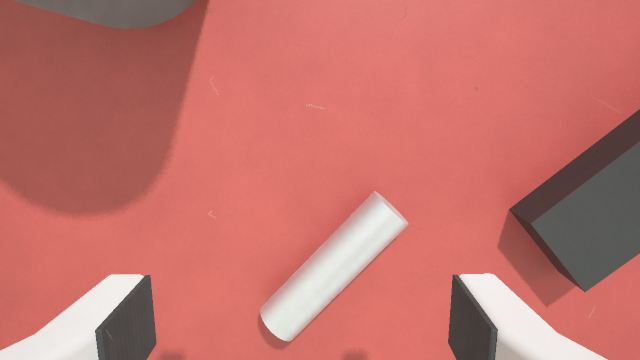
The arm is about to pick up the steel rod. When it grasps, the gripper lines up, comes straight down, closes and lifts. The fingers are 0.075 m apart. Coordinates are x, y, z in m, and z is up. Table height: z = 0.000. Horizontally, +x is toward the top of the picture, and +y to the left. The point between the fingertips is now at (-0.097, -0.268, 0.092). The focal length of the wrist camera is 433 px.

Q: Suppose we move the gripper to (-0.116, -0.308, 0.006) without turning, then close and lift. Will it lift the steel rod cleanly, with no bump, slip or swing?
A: No

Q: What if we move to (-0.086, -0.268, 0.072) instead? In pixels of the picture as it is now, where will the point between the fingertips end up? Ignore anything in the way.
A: (304, 240)

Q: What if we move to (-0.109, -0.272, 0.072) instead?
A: (319, 310)

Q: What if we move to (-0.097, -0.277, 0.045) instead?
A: (330, 243)

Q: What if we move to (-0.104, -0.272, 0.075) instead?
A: (319, 301)

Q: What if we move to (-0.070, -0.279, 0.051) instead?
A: (340, 173)

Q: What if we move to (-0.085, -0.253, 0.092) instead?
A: (242, 264)

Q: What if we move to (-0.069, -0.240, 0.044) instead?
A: (225, 166)
